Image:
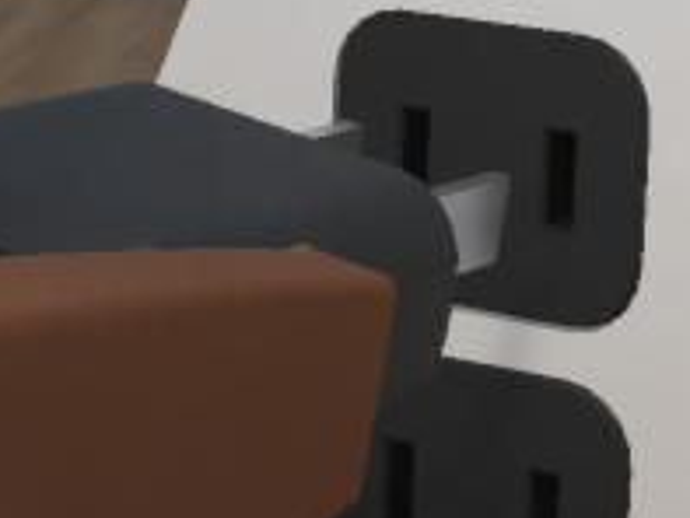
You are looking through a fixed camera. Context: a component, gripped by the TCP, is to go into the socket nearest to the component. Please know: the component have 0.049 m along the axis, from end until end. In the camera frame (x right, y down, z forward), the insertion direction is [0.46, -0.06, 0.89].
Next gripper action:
Twist the component 9° counterclockwise, as seen from its tail end. Then slide it straight in.

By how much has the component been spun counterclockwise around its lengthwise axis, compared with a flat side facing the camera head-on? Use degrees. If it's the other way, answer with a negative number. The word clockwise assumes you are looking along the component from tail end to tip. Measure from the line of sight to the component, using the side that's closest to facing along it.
-30

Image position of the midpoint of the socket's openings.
(484, 169)

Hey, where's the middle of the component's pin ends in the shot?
(423, 189)

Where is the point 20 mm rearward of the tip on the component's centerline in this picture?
(255, 237)

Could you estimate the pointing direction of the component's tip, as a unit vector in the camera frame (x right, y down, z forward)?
[0.46, -0.06, 0.89]

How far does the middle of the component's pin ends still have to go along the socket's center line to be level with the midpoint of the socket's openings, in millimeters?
8.5 mm

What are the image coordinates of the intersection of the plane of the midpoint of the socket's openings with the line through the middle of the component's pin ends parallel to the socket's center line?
(486, 171)
